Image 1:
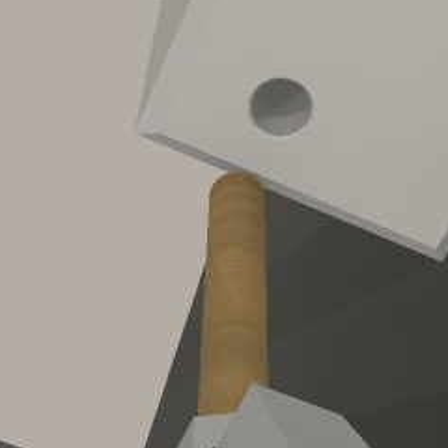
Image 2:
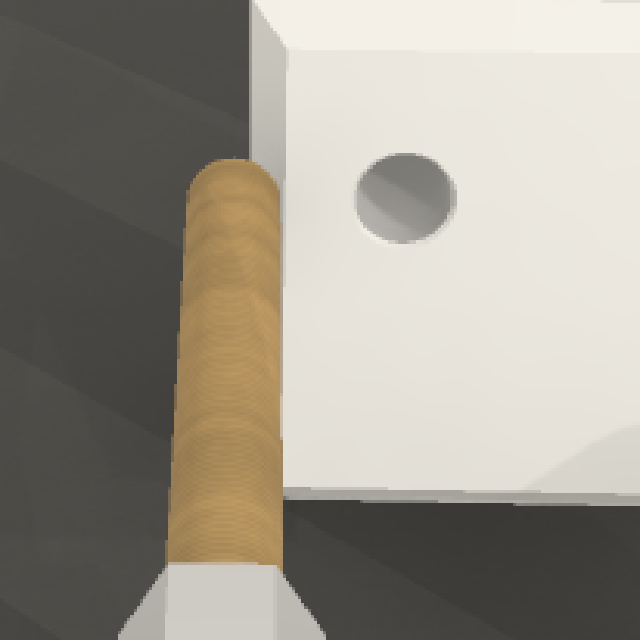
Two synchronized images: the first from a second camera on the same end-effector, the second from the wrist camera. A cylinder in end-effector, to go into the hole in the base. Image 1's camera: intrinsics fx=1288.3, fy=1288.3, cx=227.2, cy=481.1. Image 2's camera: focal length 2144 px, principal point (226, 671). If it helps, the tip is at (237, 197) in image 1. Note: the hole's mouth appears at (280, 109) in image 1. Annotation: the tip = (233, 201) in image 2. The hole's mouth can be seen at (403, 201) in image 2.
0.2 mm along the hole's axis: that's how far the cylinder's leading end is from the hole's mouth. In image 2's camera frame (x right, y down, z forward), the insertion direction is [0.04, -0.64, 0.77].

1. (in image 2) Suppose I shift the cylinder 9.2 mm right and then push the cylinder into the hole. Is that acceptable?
Yes. It's already straight, so go ahead.
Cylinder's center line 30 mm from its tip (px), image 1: (233, 398)
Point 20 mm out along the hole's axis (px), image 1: (277, 230)
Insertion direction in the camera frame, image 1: [0.04, -0.67, 0.75]
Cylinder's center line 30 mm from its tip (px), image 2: (224, 537)
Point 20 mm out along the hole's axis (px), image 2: (413, 403)
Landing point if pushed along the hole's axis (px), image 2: (233, 199)
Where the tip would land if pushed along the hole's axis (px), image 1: (237, 196)
